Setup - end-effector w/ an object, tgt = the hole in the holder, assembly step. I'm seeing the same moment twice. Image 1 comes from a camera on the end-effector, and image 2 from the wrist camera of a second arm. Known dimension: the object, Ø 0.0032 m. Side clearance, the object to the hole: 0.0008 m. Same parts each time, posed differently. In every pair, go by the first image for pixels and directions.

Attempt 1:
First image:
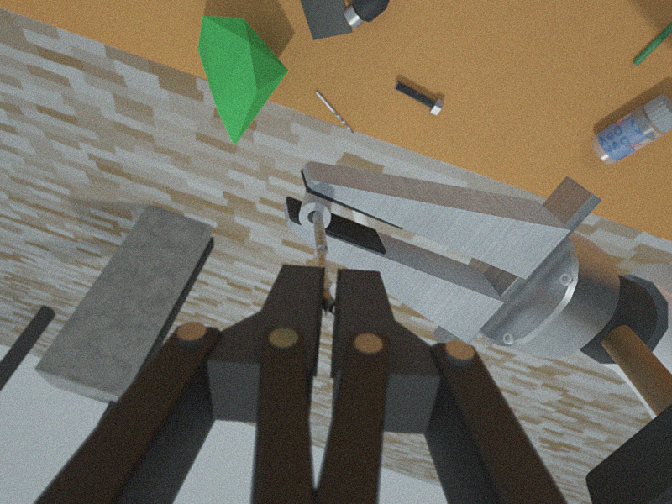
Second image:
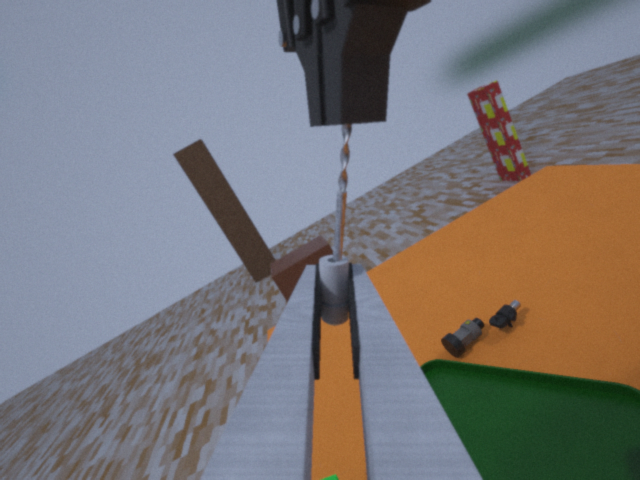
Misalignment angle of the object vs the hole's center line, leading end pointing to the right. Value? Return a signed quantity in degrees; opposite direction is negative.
-6
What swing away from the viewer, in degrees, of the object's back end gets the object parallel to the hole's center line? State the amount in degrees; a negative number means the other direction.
3
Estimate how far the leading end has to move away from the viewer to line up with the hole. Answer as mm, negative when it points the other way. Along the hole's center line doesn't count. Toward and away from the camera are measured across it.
1.0
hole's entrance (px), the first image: (314, 217)
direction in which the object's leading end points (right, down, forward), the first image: [-0.09, -0.46, 0.88]
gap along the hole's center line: 0.3 mm

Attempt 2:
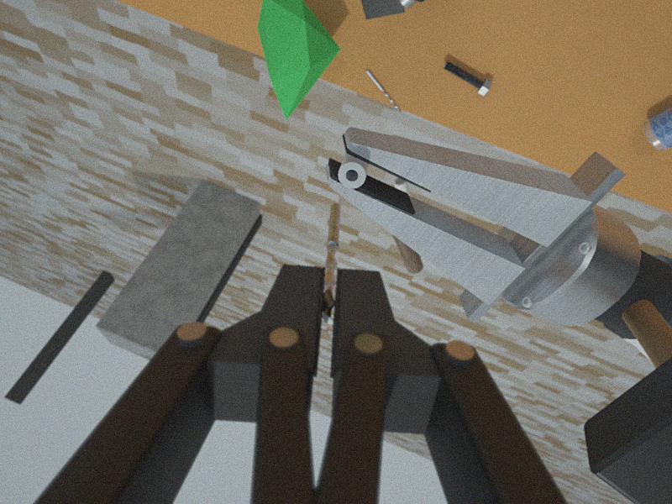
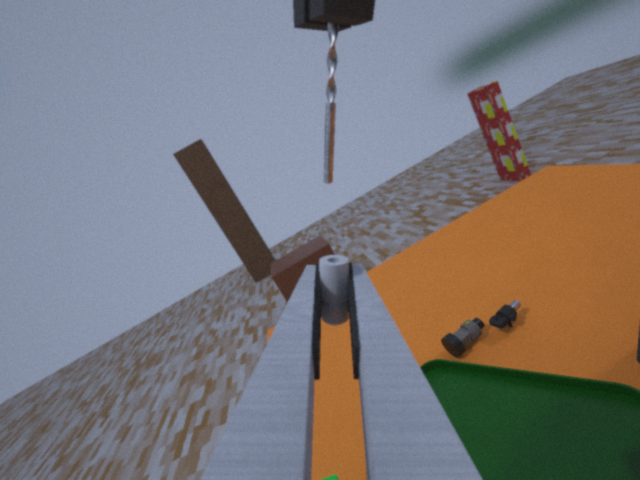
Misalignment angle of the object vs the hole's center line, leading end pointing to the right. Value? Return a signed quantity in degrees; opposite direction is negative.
-6
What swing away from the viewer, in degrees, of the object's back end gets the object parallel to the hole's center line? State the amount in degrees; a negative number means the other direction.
2
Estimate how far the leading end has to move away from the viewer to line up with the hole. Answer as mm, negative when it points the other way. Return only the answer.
-1.0
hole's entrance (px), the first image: (351, 175)
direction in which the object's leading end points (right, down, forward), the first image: [0.03, -0.51, 0.86]
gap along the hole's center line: 26.9 mm

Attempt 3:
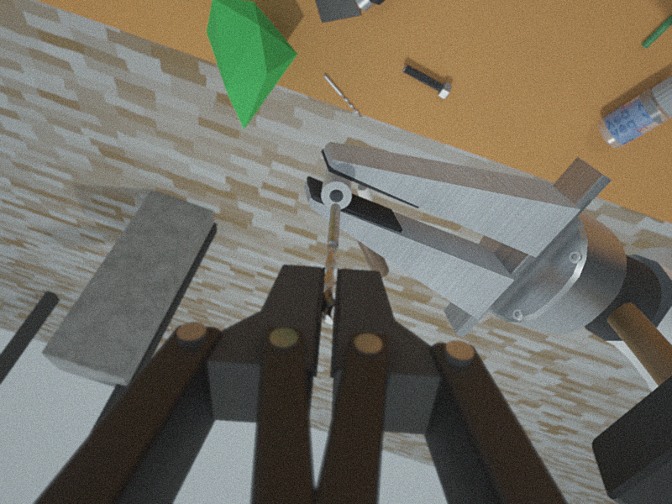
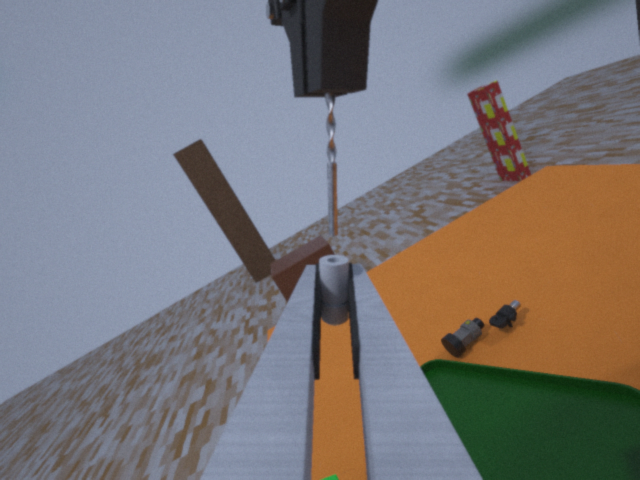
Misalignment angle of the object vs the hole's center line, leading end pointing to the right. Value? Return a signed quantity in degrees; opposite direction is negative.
0
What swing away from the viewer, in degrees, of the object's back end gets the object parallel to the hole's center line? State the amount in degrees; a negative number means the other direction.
0
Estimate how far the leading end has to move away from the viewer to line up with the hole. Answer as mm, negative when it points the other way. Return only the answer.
0.0
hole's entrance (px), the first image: (336, 195)
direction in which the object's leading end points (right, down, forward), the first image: [0.03, -0.51, 0.86]
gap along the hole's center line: 9.1 mm

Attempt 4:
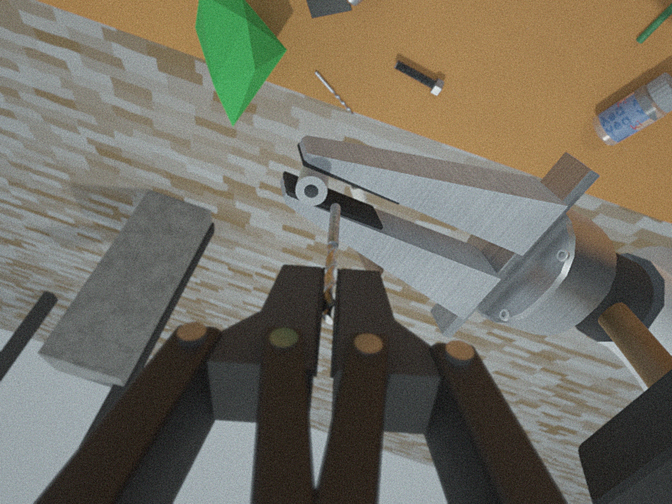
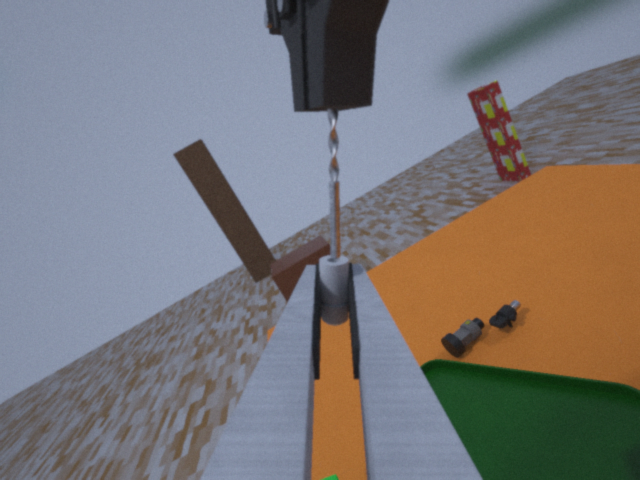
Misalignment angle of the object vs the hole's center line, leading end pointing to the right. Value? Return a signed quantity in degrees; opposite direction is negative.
0
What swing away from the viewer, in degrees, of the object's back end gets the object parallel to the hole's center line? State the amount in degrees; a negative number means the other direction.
0
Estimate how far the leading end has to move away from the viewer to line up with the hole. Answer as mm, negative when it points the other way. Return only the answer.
-2.5
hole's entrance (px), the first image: (311, 191)
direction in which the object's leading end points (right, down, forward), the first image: [0.03, -0.51, 0.86]
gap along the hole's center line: 4.2 mm

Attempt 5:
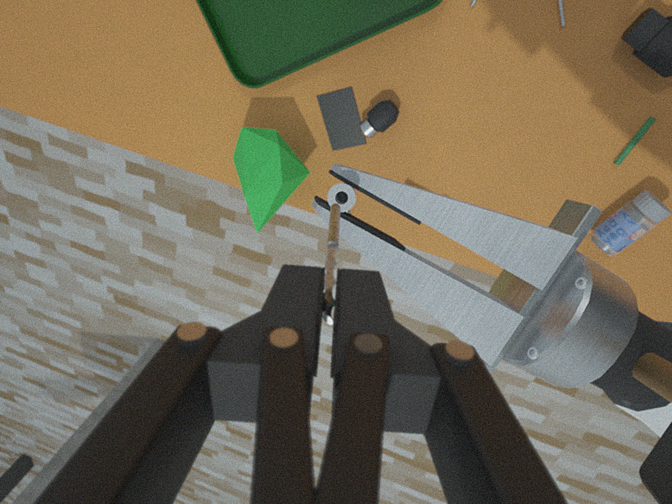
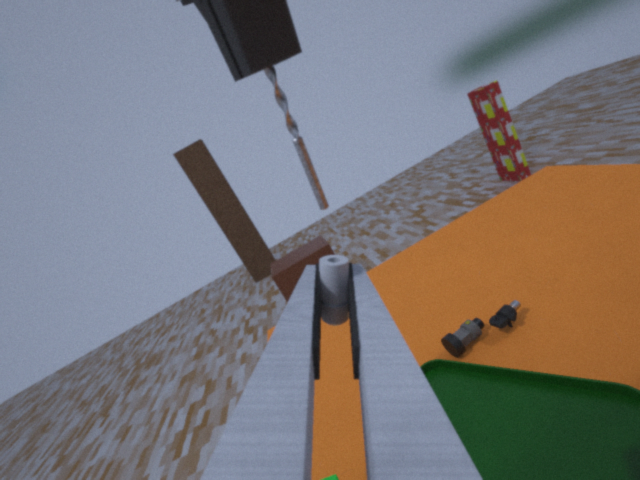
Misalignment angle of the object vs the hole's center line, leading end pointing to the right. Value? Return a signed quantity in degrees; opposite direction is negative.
-1
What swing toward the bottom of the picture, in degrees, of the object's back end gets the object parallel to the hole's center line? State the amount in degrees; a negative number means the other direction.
-22
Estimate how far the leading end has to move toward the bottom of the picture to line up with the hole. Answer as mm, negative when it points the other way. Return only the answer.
-2.4
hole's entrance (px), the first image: (341, 197)
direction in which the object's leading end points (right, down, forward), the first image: [0.03, -0.51, 0.86]
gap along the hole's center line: 18.7 mm
